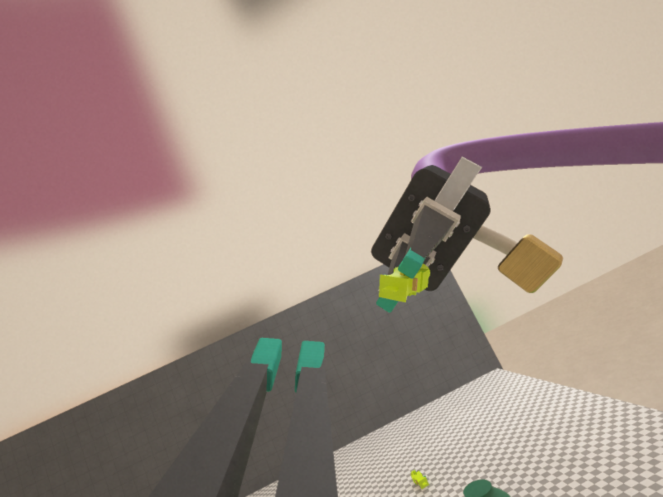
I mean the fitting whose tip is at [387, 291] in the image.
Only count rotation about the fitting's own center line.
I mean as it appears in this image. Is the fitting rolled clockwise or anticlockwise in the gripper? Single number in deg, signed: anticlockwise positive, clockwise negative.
28

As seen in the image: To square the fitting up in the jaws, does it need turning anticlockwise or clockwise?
clockwise

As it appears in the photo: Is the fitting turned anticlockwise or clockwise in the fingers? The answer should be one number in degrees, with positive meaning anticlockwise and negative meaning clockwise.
28

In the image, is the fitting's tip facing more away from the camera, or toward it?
toward

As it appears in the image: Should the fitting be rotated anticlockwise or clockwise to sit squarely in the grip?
clockwise
